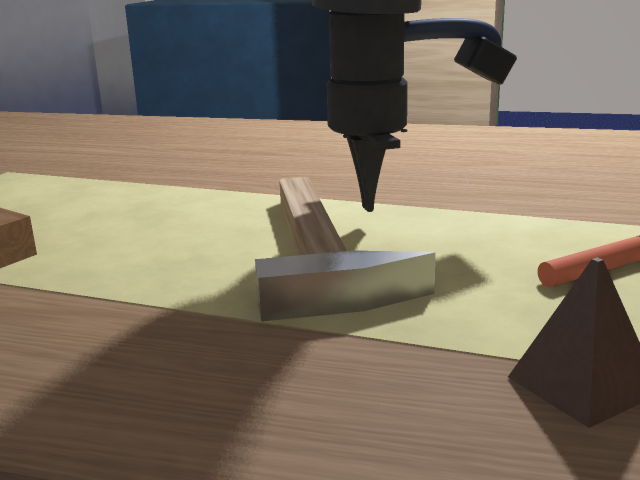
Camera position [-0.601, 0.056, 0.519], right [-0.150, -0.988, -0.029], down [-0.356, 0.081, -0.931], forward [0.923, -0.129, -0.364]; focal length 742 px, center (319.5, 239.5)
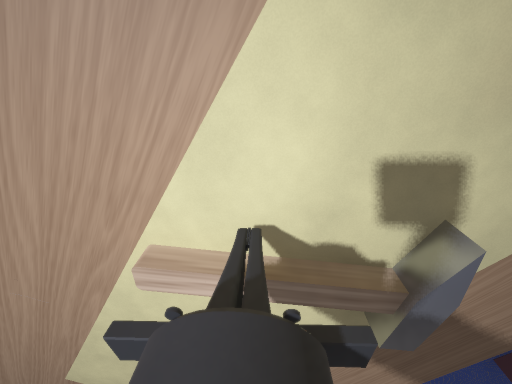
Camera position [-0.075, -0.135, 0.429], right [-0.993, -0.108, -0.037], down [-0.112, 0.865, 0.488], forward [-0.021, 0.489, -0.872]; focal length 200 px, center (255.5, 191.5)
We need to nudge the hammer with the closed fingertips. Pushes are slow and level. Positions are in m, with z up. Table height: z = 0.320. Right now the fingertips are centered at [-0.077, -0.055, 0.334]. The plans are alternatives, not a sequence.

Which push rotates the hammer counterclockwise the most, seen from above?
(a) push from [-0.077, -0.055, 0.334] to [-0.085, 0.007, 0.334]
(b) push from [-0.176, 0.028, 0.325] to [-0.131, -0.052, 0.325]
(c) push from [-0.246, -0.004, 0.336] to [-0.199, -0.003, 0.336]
(a)

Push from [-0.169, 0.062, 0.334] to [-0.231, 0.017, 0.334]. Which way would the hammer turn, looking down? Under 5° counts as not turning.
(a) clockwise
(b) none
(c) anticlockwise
c

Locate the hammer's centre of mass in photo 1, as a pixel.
[327, 276]
